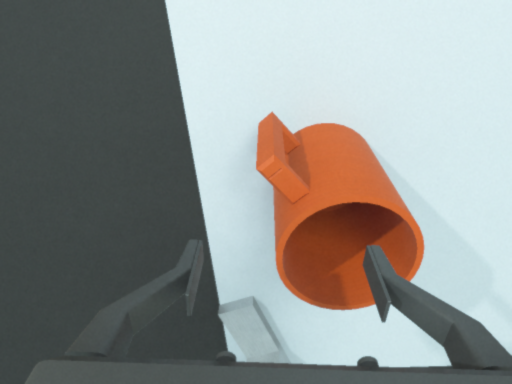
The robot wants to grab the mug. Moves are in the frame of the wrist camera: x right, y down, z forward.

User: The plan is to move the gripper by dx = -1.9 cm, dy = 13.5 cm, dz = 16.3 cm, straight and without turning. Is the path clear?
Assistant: Yes.

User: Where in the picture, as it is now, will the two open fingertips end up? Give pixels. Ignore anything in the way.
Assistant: [208, 380] and [284, 382]

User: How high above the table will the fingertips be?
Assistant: 6.2 cm
